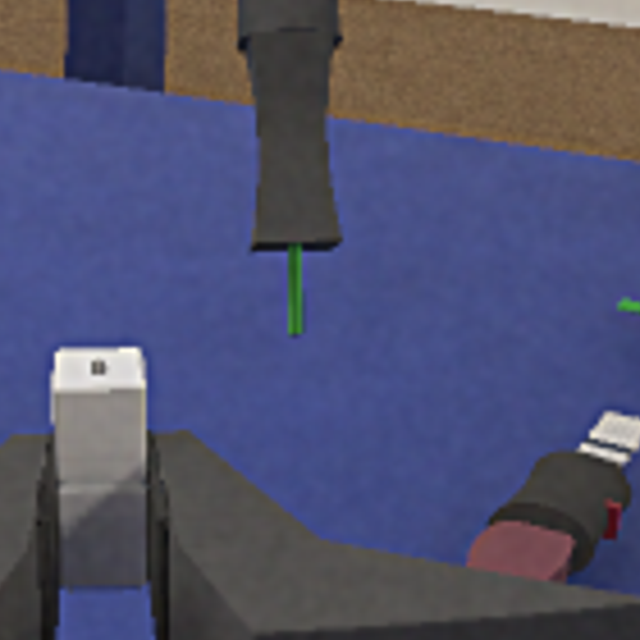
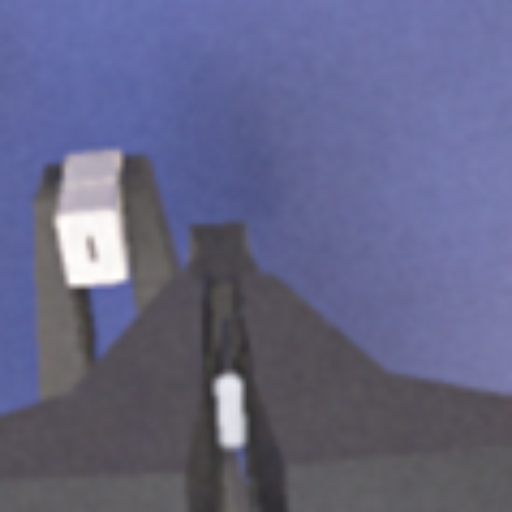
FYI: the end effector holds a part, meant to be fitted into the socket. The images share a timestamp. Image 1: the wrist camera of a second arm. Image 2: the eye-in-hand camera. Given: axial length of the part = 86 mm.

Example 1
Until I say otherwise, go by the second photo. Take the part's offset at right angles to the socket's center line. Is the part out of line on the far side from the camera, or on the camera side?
On the camera side, 3 mm.
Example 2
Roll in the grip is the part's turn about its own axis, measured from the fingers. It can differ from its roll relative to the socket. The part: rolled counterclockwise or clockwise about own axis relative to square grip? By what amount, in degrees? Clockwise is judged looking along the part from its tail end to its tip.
Unclear from this view: somewhere between 12° clockwise and 26° counterclockwise. A closer look or another angle would help.
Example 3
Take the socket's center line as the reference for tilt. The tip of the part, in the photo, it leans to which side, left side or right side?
right
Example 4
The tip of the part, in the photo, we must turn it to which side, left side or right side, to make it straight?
left
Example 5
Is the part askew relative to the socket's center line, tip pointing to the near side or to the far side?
Far side
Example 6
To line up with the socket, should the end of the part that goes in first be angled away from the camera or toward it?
toward
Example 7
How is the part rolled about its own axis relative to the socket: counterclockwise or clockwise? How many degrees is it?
Unclear from this view: somewhere between 8° clockwise and 30° counterclockwise. I'd look again from closer, or from another side.
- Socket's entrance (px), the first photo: x=98, y=366
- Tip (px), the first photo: x=295, y=334
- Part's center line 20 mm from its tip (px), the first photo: x=291, y=147
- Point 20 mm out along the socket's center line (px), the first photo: x=94, y=181
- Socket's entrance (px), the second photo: x=91, y=249
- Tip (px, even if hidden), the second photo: x=219, y=248
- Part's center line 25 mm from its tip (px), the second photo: x=221, y=282
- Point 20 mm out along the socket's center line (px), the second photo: x=85, y=314
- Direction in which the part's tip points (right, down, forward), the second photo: [-0.05, -0.01, 1.00]
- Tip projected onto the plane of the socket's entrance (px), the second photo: x=218, y=238
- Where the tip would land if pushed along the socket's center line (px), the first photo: x=295, y=362
